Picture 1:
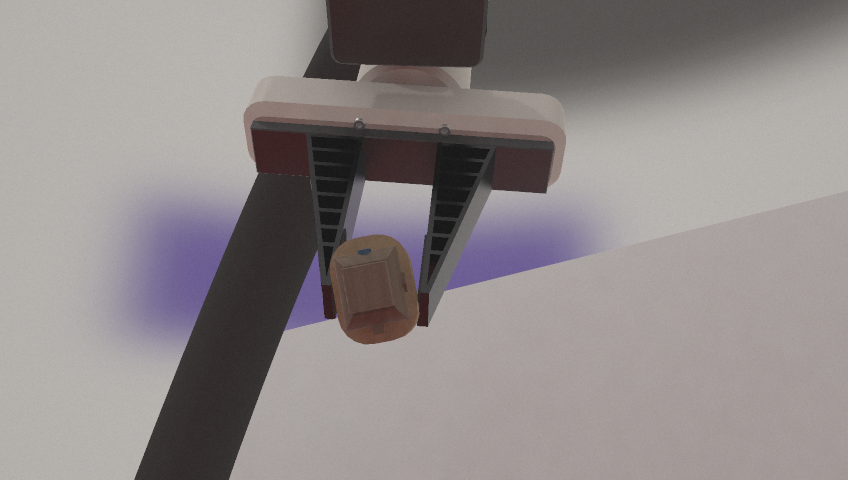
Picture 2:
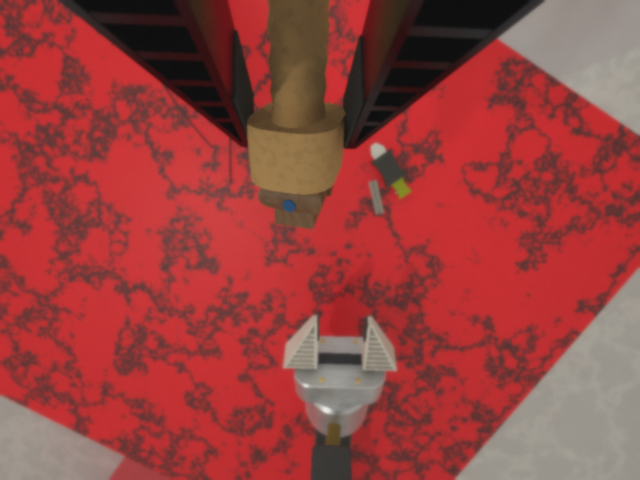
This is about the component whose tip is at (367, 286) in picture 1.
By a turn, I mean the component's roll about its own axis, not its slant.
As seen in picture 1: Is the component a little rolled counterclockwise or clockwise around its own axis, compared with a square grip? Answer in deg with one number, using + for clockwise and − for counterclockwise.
-15
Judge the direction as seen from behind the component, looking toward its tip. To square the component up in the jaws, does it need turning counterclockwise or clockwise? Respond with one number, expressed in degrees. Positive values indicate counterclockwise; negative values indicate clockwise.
15
